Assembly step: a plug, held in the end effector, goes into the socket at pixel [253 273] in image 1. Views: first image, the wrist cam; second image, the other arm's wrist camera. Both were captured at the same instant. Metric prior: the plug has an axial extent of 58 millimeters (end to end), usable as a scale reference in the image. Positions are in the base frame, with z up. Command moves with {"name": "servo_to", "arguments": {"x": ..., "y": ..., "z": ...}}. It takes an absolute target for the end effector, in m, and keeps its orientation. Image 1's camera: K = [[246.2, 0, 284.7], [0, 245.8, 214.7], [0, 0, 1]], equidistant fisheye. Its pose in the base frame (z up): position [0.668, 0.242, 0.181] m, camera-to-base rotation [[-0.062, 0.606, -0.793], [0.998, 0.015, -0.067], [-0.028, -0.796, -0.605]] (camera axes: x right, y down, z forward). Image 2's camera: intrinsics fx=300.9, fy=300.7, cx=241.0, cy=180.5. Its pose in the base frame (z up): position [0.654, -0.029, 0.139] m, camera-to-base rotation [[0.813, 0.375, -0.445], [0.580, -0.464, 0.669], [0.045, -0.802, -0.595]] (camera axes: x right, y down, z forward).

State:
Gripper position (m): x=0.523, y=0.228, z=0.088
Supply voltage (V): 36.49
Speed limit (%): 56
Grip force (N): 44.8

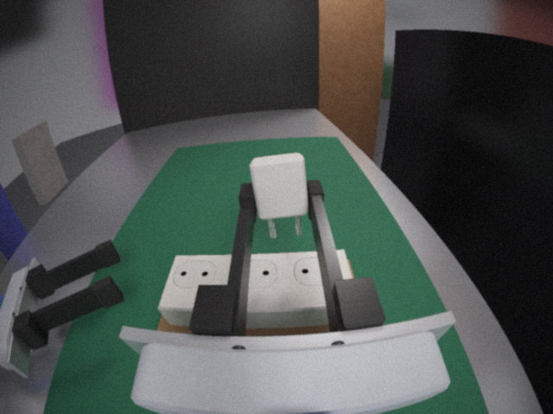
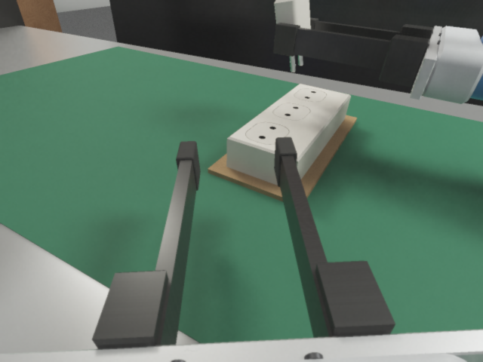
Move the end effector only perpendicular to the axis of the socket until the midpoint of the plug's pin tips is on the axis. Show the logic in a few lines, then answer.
Now at x=0.523, y=0.228, z=0.088
Move by x=0.013, y=-0.026, z=0.000
x: 0.523 + 0.013 = 0.536
y: 0.228 - 0.026 = 0.202
z: 0.088 + 0.000 = 0.088
Answer: {"name": "servo_to", "arguments": {"x": 0.536, "y": 0.202, "z": 0.088}}
